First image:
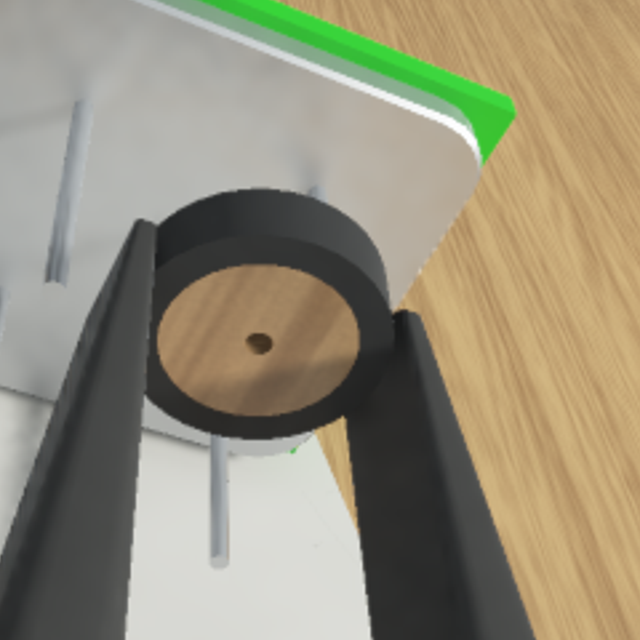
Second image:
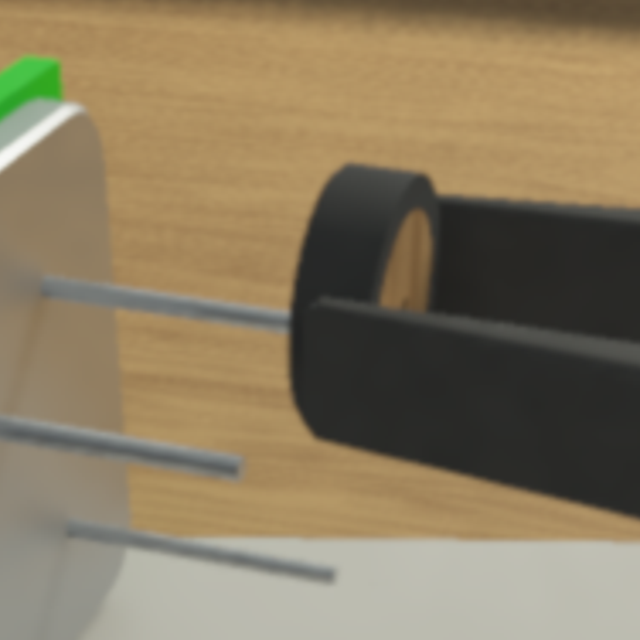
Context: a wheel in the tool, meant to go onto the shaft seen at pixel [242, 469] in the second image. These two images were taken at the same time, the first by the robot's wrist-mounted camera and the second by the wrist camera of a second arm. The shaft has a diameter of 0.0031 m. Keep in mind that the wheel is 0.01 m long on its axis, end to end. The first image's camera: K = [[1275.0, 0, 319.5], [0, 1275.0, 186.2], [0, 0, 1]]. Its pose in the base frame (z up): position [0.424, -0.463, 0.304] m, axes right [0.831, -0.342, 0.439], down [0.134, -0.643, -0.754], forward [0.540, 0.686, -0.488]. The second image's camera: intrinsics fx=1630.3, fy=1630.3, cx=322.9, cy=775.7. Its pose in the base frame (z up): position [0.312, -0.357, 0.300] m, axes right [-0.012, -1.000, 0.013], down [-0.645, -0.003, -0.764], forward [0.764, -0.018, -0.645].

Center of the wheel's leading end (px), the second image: [327, 297]
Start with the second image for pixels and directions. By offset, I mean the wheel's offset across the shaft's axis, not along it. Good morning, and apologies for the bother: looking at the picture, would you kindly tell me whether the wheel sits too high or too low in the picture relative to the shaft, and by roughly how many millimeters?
Too high, by 21.6 mm
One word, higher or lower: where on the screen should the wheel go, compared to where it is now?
lower
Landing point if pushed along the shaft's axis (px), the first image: [257, 272]
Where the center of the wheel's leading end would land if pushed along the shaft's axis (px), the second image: [300, 293]
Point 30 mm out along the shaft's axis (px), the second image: [488, 511]
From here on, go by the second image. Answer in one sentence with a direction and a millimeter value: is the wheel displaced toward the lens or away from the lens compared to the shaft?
It is displaced 13.7 mm away from the lens.
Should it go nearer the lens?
Yes
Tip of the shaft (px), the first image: [53, 291]
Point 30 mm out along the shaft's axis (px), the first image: [23, 471]
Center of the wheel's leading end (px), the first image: [258, 290]
